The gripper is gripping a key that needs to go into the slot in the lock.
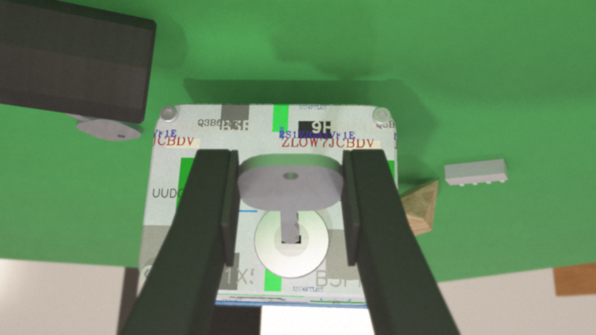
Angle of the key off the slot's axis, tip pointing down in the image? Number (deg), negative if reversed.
11
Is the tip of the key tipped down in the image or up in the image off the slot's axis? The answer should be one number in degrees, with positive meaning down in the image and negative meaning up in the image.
11
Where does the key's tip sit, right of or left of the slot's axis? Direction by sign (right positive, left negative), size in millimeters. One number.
0
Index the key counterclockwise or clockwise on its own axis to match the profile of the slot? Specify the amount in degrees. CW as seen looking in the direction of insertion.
Clockwise, 3°
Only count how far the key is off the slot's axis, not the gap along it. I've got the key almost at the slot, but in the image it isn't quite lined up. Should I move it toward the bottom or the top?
top
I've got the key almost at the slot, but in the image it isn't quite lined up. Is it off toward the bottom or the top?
bottom
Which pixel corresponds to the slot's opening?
(291, 239)
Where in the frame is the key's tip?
(290, 240)
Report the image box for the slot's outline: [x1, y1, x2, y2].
[281, 234, 301, 243]
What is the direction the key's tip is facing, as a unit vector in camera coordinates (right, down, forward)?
[-0.01, 0.48, 0.88]
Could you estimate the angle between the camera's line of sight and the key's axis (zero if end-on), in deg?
21°
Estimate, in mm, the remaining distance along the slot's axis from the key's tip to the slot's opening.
Hard to tell when looking along the axis: roughly 0 to 18 mm. A look from the side would help.
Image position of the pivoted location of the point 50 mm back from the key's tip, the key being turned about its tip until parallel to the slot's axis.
(276, 207)
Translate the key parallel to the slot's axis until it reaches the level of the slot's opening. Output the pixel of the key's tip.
(290, 241)
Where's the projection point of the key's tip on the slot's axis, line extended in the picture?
(291, 238)
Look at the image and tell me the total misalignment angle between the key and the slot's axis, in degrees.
12°
